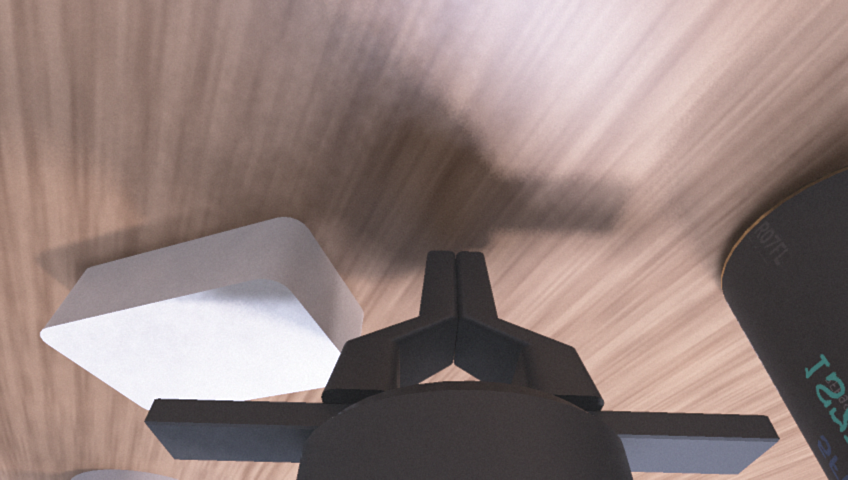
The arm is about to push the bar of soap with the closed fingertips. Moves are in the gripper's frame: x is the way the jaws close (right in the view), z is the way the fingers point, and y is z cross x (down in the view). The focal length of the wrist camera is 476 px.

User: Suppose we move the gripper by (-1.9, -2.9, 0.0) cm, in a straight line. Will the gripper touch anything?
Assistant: No.

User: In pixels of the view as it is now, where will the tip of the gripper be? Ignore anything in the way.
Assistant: (385, 200)

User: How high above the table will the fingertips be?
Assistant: 1.3 cm

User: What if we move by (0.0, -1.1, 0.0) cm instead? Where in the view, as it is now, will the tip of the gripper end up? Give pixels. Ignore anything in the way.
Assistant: (456, 252)

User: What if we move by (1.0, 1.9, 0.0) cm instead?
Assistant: (480, 319)
